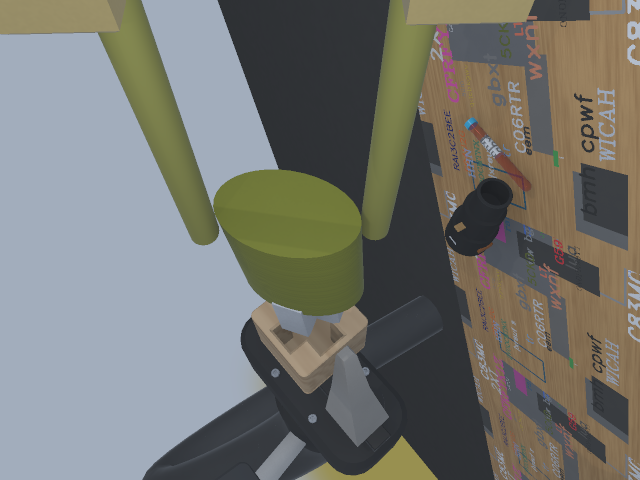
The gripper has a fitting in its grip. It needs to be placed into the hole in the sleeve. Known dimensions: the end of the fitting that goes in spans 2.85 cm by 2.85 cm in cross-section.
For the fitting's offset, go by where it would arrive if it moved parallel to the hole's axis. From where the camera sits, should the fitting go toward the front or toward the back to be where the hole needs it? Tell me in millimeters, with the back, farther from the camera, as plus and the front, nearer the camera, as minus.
+2.3 mm

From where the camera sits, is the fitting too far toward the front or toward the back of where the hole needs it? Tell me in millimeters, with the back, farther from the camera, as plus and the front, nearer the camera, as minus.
-2.3 mm

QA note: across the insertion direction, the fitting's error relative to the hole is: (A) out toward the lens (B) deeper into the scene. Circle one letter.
A

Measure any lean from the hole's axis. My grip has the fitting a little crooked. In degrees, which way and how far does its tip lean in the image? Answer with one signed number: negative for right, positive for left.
-3°

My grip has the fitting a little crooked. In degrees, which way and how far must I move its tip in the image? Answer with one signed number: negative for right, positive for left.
3°

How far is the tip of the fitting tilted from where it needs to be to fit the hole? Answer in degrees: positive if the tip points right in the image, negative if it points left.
+3°

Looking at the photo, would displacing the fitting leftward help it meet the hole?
Yes

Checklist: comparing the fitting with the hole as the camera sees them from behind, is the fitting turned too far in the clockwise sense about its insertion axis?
No

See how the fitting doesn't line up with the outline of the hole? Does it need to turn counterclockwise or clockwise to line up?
clockwise

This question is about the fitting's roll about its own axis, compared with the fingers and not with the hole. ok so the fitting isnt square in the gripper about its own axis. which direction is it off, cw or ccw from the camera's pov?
cw
